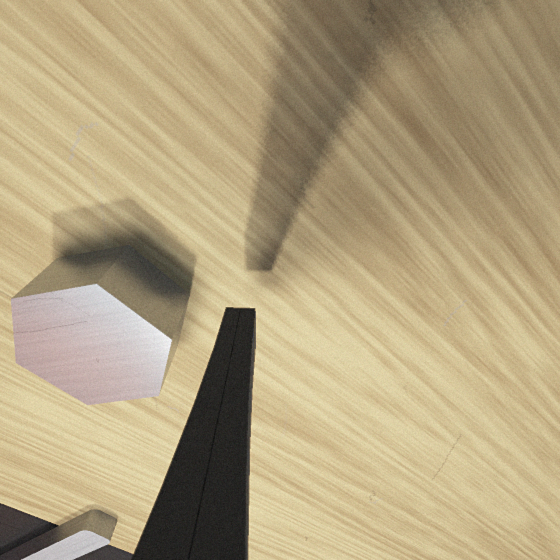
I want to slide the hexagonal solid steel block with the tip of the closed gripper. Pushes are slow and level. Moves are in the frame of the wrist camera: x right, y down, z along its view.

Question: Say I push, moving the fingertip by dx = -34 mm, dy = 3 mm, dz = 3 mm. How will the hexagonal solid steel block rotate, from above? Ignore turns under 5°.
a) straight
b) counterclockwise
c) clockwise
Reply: b

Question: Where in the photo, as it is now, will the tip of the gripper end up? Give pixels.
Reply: (113, 330)
